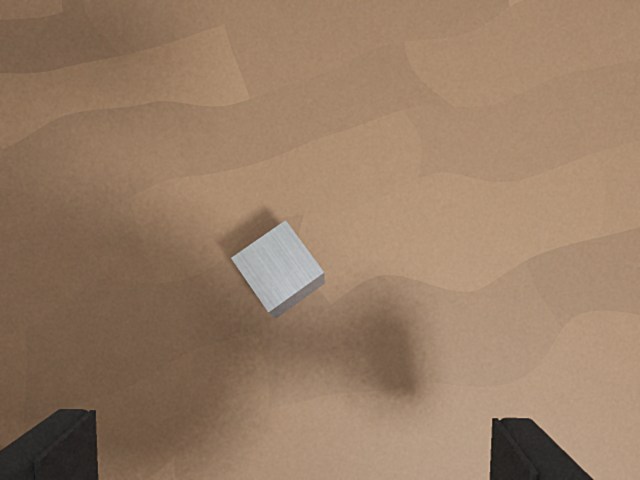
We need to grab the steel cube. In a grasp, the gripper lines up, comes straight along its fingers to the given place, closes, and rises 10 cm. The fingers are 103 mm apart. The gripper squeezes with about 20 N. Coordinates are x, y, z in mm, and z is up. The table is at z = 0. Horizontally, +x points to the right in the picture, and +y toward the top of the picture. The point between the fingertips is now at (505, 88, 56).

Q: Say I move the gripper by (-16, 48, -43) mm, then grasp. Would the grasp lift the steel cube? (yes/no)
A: yes
